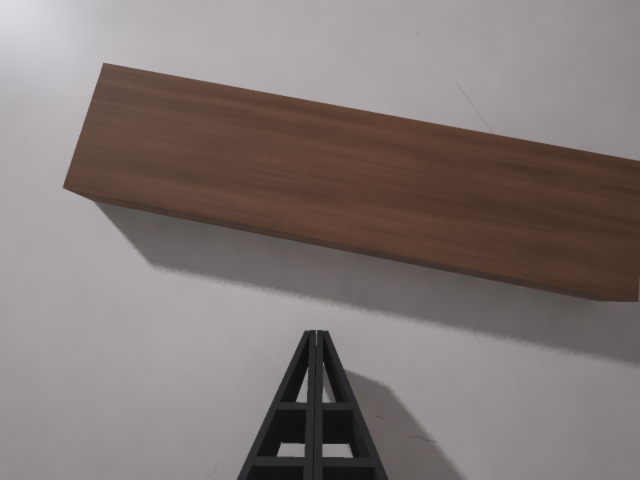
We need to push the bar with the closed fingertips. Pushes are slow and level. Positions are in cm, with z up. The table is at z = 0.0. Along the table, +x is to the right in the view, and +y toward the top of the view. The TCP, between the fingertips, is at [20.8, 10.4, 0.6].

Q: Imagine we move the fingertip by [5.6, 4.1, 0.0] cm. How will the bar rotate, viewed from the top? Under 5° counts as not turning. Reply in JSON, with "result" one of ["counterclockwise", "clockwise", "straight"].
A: {"result": "counterclockwise"}

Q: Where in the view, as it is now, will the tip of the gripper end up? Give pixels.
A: [499, 207]

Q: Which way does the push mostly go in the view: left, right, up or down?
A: right

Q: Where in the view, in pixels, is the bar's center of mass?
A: [352, 182]

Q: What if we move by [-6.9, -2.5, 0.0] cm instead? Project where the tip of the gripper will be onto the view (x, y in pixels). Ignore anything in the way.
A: [71, 434]
